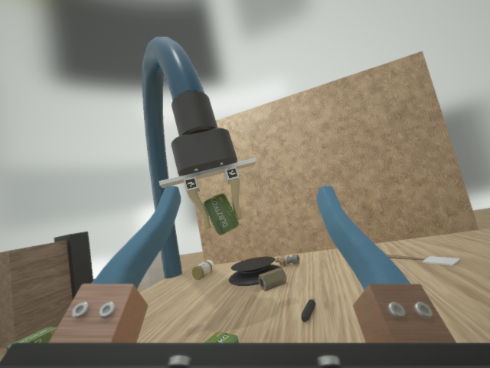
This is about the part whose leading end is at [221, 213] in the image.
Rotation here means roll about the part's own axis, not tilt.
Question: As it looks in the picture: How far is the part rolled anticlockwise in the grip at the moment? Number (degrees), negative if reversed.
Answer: 11
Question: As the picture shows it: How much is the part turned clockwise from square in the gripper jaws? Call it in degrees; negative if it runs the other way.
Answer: -11
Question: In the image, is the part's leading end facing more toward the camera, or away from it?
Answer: Toward
